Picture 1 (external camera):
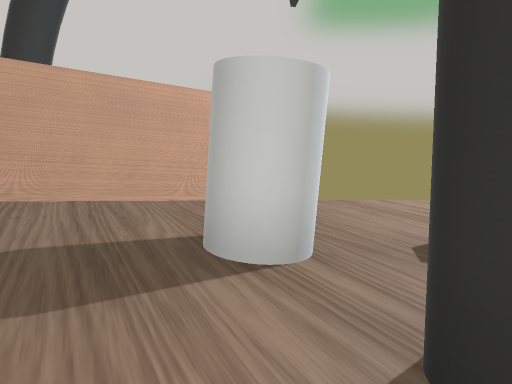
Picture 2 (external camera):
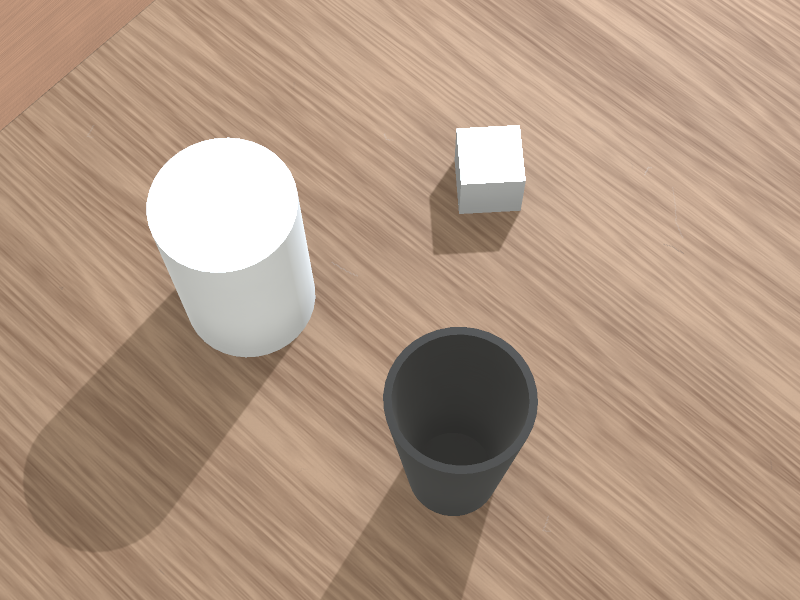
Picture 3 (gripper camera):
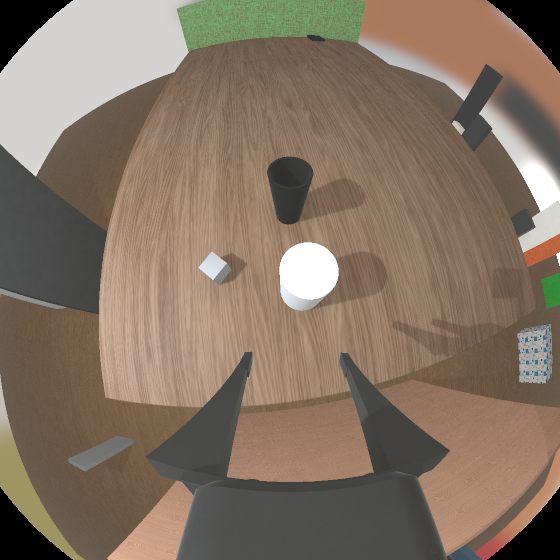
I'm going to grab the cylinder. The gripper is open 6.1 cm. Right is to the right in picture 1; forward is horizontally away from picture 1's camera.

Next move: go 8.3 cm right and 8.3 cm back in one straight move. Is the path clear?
Yes.
